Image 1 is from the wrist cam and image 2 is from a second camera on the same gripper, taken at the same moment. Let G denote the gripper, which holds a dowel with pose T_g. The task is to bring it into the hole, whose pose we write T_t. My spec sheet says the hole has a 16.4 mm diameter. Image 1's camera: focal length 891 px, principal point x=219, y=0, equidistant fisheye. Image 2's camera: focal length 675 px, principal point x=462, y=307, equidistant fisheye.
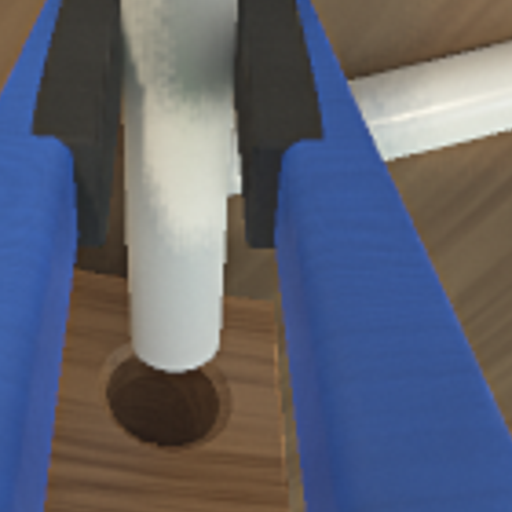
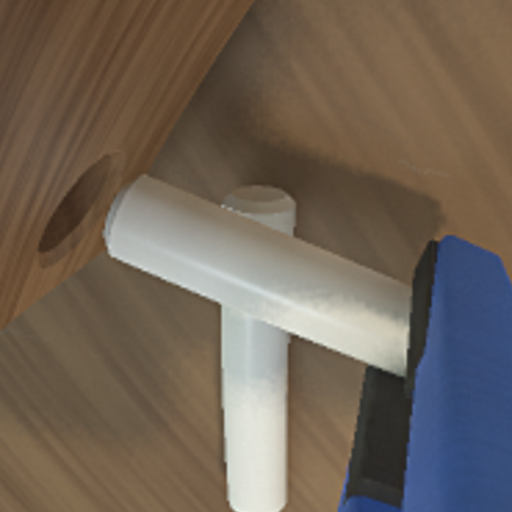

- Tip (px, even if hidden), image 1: x=175, y=344
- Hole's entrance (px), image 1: x=165, y=392
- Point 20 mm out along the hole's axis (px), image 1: x=200, y=308
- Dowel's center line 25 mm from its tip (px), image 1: x=176, y=214
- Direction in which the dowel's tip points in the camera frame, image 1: [-0.04, 0.89, 0.45]
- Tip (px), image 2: x=119, y=211
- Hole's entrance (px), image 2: x=82, y=209
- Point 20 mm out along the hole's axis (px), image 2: x=194, y=295
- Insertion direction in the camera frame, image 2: [-0.78, -0.58, -0.24]
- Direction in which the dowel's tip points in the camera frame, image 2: [-0.90, -0.38, -0.22]
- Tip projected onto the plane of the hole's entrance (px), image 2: x=103, y=199
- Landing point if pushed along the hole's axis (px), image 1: x=170, y=356
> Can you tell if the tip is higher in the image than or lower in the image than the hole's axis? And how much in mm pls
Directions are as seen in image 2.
3.0 mm higher
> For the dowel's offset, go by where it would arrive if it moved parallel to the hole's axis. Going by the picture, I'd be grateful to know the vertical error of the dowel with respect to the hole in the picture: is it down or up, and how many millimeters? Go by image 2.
Up, 3.0 mm
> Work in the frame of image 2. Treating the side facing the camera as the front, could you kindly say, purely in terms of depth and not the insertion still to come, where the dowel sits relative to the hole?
Behind it
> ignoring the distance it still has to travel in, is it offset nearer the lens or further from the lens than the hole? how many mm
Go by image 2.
further from the lens, 5.8 mm
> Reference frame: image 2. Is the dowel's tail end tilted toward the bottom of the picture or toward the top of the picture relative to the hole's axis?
Up
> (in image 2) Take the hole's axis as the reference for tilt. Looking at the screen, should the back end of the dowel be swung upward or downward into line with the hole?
downward
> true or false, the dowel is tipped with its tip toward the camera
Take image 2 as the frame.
false
